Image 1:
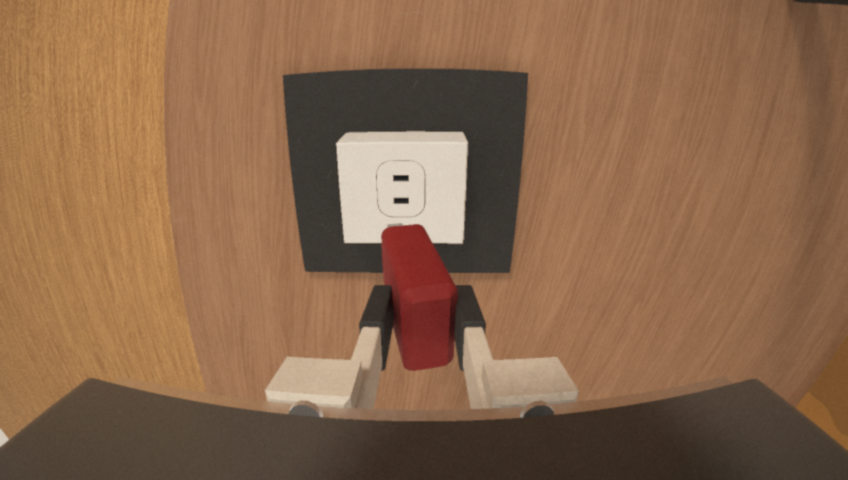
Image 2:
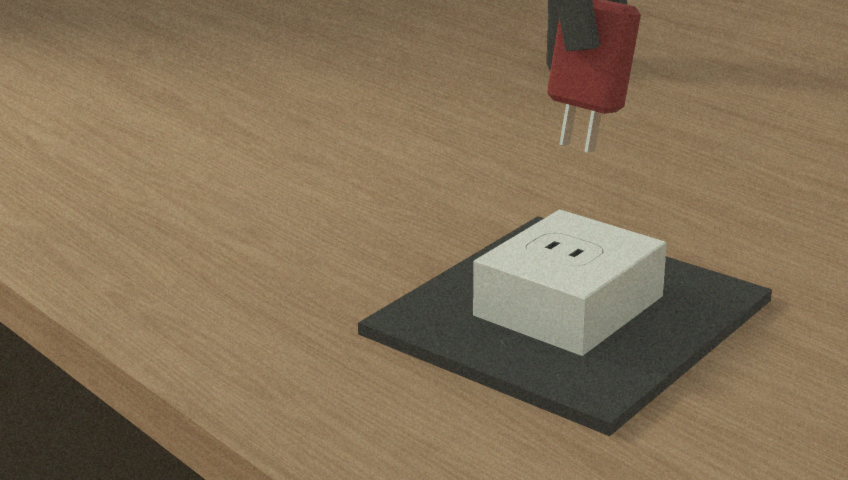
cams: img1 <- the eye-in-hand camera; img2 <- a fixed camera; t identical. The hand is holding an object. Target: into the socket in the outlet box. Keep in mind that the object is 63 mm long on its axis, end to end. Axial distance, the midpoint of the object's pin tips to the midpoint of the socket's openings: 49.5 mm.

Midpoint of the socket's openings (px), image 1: (401, 189)
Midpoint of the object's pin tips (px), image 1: (395, 238)
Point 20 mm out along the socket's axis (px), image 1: (398, 203)
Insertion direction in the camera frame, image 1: [0.00, -0.45, 0.89]
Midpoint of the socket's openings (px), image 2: (564, 249)
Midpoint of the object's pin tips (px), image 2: (576, 148)
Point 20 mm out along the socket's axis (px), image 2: (565, 208)
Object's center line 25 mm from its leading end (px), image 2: (586, 91)
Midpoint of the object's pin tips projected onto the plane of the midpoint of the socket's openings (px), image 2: (572, 251)
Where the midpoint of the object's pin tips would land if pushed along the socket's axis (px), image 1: (401, 197)
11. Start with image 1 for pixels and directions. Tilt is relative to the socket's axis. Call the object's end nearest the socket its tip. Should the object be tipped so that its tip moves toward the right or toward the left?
Its tip should move toward the right.
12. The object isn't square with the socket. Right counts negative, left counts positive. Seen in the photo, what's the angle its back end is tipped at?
-13°
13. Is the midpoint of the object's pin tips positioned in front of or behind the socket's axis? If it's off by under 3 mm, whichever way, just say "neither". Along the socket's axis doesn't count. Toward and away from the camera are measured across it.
Behind
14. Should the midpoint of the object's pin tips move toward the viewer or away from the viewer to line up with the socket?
Toward
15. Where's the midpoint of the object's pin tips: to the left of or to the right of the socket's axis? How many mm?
1 mm right
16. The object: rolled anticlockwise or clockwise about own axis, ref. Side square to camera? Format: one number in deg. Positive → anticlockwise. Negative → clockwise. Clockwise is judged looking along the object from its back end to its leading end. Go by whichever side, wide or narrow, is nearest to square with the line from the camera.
-16
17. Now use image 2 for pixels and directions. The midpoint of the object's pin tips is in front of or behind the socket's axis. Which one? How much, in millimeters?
2 mm in front
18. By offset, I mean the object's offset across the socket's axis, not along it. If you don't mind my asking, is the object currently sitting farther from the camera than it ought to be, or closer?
closer
